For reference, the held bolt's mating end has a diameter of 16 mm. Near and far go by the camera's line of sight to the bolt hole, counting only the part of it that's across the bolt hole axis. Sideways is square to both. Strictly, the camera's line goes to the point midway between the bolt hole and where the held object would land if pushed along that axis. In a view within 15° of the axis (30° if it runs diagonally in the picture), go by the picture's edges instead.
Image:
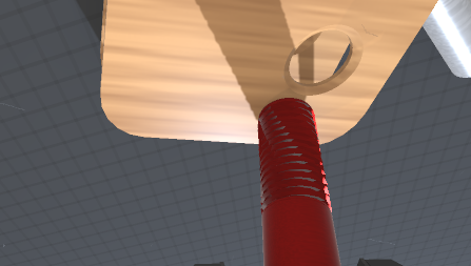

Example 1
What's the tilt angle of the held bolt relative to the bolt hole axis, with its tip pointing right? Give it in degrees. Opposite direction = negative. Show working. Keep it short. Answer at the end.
Tip at [285, 117]
30 mm back along its center line: [293, 197]
If it were straight, that would be at [327, 190]
The difference has a component of 31.4 px left
At about 4.31 px/mm, that's 31.4 / 4.31 = 7.3 mm
Its tail end leans asin(7.3 / 30) = 14° that way, so its tip points right
Answer: 14
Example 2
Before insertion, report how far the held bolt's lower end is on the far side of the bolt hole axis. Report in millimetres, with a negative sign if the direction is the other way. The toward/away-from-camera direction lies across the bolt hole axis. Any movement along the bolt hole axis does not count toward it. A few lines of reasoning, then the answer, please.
Tip at [285, 117], bolt hole at [322, 62]
Gap along the axis ≈ 2.0 mm
Pushed straight in, it lands at [282, 113]
Its miss has a component of 20.7 px away from the camera
Scale that way ≈ 2.64 px/mm
Offset = 20.7 / 2.64 = 7.8 mm
Answer: 7.8
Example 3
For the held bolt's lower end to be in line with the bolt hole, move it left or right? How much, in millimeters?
15.9 mm right
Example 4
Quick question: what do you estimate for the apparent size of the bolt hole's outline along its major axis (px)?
71
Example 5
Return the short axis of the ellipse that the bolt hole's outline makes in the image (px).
48
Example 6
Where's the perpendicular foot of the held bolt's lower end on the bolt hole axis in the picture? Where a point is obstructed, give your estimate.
[325, 66]
